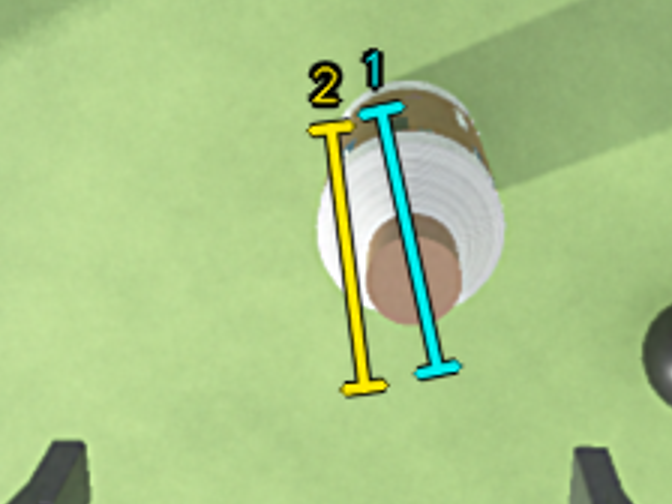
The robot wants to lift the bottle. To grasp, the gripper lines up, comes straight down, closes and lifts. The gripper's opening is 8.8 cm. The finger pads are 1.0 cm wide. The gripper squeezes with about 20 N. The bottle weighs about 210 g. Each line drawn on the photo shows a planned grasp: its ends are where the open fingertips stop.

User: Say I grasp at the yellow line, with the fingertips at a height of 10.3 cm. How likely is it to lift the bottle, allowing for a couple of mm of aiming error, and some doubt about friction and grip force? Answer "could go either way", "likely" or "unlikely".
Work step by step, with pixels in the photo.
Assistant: Open fingertips: [331, 128] and [364, 387]
Way in: clear.
The fingers overlap it by 0.1 cm from their tips.
They meet a corner or a slope.
That's too steep for friction to hold.
Answer: unlikely
